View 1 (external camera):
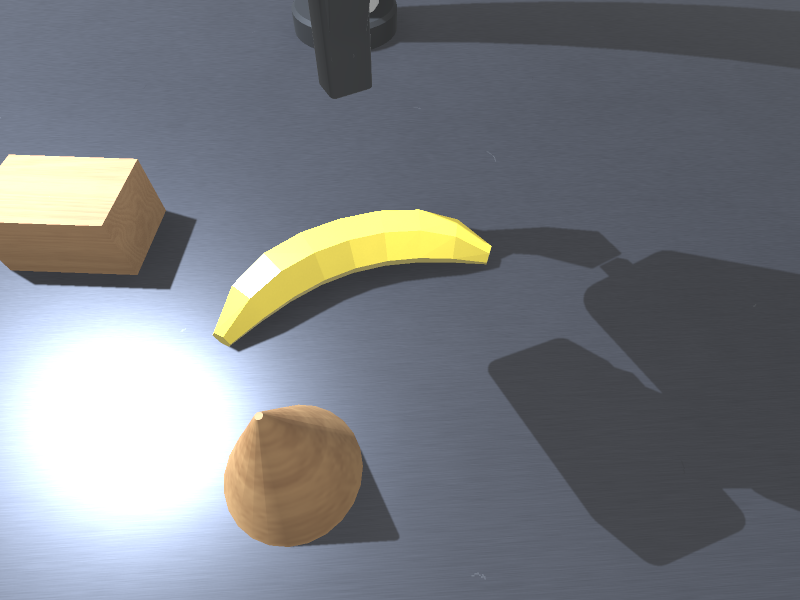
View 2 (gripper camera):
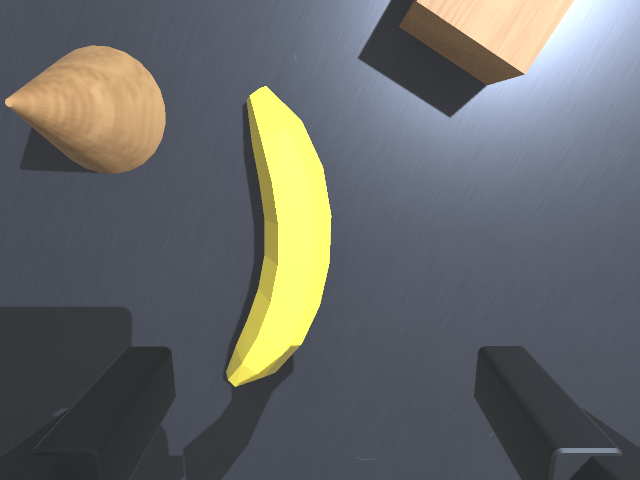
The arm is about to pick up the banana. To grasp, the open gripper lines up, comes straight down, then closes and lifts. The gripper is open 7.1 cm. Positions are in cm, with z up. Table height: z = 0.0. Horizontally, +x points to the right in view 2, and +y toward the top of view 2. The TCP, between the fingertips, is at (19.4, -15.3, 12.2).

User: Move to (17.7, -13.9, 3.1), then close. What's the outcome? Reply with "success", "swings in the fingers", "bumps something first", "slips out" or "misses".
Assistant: misses

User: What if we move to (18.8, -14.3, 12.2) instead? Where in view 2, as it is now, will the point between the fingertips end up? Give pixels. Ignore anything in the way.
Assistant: (299, 333)

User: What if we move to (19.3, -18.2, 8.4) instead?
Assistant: (320, 389)

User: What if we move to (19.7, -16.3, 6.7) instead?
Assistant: (332, 316)

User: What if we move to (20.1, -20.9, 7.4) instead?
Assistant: (342, 436)
